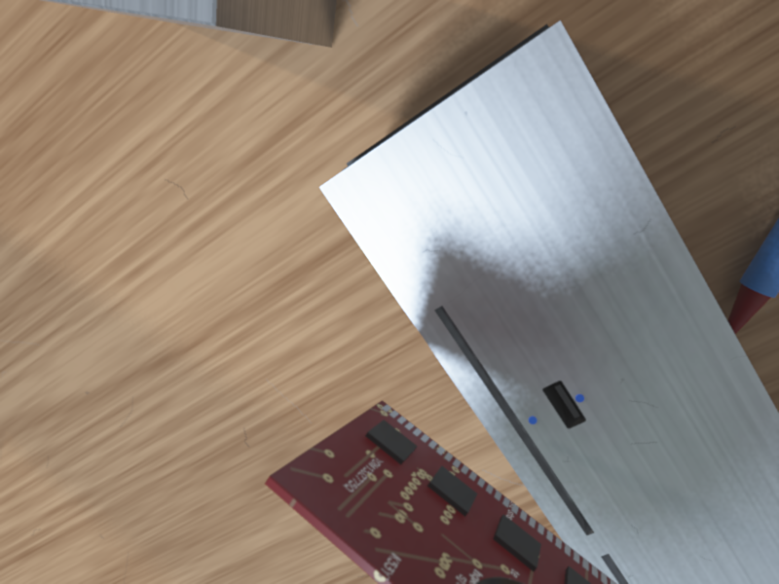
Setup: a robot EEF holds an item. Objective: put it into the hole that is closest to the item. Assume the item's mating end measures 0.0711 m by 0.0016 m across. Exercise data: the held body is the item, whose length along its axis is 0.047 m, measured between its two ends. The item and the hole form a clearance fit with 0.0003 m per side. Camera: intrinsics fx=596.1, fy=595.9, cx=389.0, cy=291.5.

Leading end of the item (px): (520, 512)
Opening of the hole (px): (518, 426)
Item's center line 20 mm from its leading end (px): (507, 560)
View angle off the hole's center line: 32°
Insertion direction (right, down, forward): [0.16, -0.34, 0.93]
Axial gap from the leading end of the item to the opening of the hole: 2.84 cm
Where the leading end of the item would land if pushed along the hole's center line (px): (515, 433)
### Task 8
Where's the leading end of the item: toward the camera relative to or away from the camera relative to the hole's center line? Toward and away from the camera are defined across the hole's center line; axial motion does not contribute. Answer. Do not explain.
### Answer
Away
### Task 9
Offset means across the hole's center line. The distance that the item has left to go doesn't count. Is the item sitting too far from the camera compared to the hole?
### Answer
Yes
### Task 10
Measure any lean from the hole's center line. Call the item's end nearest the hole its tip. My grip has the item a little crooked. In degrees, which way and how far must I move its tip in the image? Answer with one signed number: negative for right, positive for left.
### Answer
8°
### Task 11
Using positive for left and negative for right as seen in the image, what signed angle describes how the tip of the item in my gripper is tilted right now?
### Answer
-8°
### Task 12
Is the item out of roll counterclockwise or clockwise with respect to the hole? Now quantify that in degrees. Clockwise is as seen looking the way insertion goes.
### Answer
Counterclockwise, 26°
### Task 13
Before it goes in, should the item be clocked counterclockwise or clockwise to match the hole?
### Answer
clockwise
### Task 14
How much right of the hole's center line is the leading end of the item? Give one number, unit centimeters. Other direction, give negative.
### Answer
-0.09
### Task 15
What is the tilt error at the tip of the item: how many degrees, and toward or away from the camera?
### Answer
17° away from the camera
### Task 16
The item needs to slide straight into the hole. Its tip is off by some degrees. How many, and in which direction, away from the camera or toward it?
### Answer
17 degrees, away from the camera.
